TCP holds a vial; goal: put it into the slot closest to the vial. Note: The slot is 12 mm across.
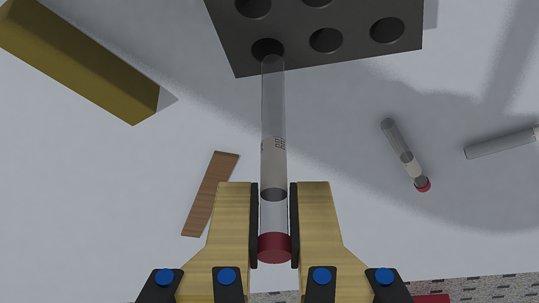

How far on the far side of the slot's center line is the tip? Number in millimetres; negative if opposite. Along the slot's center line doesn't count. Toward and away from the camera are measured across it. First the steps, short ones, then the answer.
Tip at (272, 61), slot at (267, 51)
Gap along the axis ≈ 3.9 mm
Pushed straight in, it lands at (272, 53)
Its miss has a component of 2.6 px to the far side
Scale that way ≈ 1.99 px/mm
Offset = 2.6 / 1.99 = 1.3 mm
Final answer: 1.3
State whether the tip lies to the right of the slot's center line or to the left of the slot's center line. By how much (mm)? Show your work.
Tip at (272, 61), slot at (267, 51)
Gap along the axis ≈ 3.9 mm
Pushed straight in, it lands at (272, 53)
Its miss has a component of 5.0 px right
Scale that way ≈ 2.74 px/mm
Offset = 5.0 / 2.74 = 1.8 mm
Final answer: 1.8 mm right
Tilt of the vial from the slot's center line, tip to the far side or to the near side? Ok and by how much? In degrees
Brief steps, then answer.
If it were straight, the vial would be seen about 46° from end-on
It's seen about 44° from end-on
Its back end leans 46 - 44 = 2° to the near side, so its tip points to the far side
Final answer: 2° to the far side
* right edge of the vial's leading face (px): (282, 61)
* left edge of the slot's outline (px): (251, 51)
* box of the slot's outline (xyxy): [251, 38, 284, 62]
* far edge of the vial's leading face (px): (272, 68)
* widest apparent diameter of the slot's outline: 33 px
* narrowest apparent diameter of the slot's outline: 24 px
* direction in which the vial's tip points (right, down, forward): [0.00, -0.81, 0.58]
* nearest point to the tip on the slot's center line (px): (267, 59)
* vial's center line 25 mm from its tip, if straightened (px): (273, 116)
